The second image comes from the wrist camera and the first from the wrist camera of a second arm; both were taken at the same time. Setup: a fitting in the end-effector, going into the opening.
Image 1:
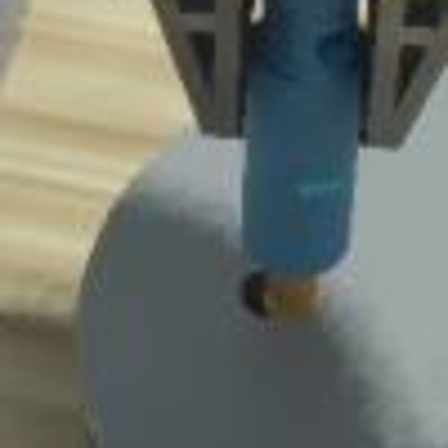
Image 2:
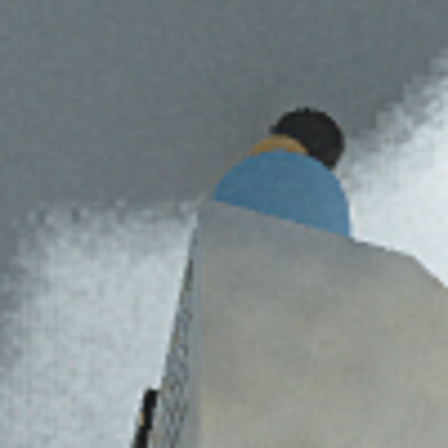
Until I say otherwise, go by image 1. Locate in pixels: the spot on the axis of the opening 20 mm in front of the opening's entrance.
(270, 184)
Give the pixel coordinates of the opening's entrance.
(269, 292)
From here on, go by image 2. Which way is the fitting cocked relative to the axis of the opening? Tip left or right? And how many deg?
Left, 5°
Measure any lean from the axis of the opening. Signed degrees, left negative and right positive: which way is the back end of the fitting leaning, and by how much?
+5°
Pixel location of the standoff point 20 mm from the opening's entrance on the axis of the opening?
(291, 224)
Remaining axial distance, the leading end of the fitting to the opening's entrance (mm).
0.4 mm
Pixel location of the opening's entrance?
(306, 144)
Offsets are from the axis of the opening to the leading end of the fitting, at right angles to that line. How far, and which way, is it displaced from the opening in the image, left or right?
2.1 mm left
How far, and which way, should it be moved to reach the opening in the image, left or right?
2.1 mm right
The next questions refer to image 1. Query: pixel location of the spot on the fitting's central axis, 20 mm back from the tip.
(298, 184)
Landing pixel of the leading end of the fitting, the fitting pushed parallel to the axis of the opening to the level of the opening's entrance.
(290, 307)
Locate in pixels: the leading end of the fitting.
(290, 305)
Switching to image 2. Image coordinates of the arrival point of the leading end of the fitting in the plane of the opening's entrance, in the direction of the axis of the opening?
(278, 163)
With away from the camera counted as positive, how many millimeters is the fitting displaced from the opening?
2.3 mm
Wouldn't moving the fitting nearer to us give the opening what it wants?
Yes
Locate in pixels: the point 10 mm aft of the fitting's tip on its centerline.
(278, 209)
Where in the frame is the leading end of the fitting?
(278, 165)
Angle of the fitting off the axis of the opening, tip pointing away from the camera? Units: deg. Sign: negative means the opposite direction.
-2
